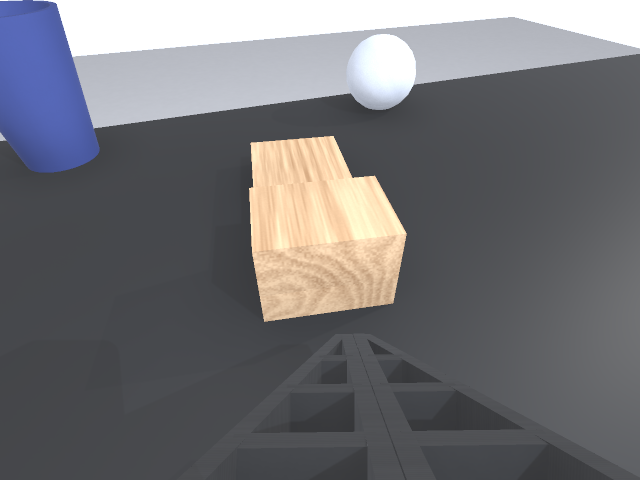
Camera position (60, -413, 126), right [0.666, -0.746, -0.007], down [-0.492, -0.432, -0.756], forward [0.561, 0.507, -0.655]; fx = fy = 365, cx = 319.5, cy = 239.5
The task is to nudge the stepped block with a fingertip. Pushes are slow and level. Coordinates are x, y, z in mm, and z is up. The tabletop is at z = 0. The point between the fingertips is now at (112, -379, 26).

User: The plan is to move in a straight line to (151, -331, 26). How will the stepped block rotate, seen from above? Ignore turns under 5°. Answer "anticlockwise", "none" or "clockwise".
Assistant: none

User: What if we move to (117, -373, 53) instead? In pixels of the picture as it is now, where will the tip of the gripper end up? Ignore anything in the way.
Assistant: (353, 275)

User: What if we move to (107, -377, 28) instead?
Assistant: (337, 358)
